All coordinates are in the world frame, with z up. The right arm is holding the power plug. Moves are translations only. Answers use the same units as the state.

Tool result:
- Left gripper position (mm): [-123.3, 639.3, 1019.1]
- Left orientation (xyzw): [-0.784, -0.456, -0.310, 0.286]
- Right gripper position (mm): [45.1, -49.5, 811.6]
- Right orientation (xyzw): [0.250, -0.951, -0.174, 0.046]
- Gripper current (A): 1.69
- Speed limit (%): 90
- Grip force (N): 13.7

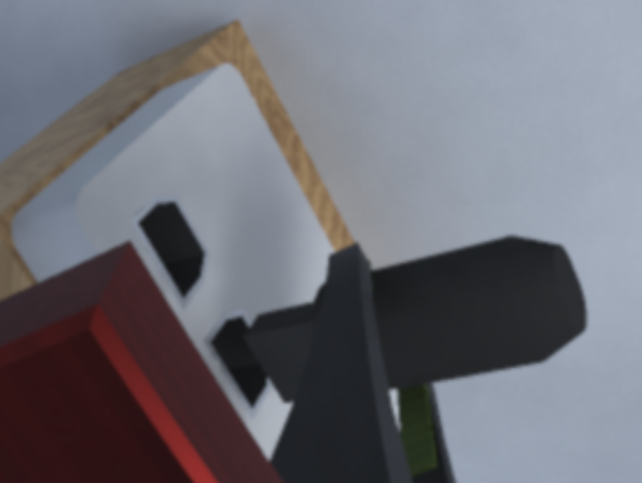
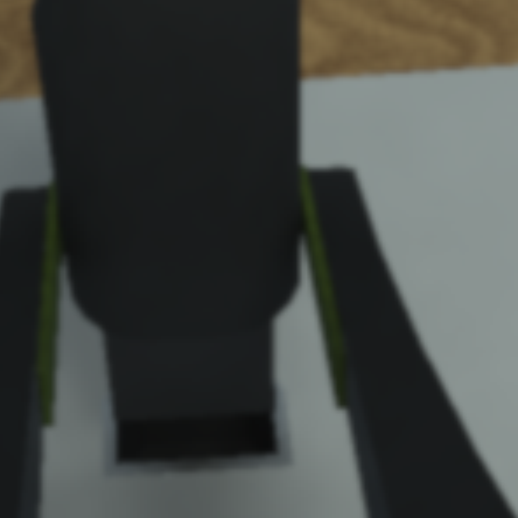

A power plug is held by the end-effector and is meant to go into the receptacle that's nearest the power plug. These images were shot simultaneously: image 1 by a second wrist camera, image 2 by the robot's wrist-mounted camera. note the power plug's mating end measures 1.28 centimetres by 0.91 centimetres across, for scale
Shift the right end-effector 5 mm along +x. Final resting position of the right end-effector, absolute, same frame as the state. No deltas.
[50.1, -49.5, 811.6]

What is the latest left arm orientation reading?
[-0.784, -0.456, -0.310, 0.286]
